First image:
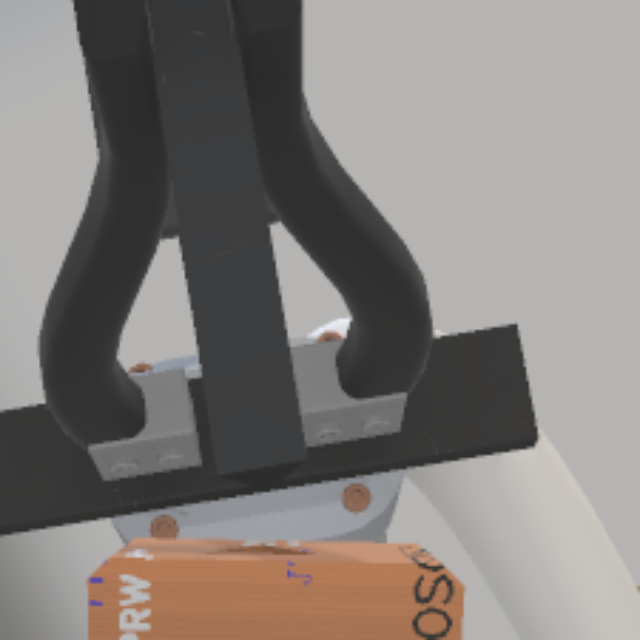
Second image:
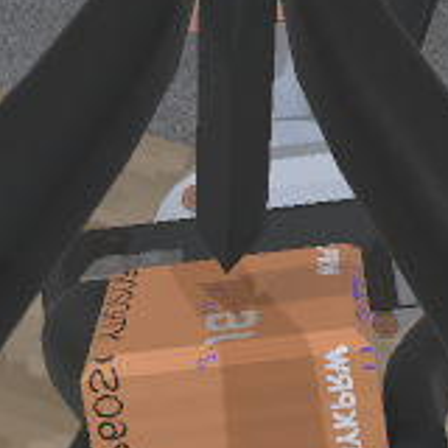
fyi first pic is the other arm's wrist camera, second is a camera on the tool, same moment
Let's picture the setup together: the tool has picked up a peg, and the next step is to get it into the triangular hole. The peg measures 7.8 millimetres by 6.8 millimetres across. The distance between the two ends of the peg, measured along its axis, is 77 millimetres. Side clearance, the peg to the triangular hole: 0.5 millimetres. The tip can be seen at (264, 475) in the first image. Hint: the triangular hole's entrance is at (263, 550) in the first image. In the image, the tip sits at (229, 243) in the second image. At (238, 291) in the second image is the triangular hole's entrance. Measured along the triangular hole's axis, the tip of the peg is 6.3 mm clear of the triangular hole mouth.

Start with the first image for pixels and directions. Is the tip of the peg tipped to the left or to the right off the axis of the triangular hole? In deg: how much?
Right, 10.0°

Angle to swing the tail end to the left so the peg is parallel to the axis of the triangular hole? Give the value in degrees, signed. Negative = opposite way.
-10.0

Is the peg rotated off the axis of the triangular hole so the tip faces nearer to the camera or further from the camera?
Nearer

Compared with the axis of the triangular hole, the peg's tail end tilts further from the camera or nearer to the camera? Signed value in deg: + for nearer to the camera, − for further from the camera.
-20.2

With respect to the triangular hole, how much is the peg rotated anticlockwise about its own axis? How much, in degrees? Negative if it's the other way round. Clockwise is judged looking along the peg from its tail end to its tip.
-2.9
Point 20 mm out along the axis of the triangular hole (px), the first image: (268, 307)
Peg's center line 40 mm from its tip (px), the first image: (196, 52)
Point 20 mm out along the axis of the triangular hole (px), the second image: (211, 116)
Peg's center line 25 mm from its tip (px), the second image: (234, 54)
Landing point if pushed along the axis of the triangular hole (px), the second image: (238, 298)
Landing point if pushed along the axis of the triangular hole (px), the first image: (263, 549)
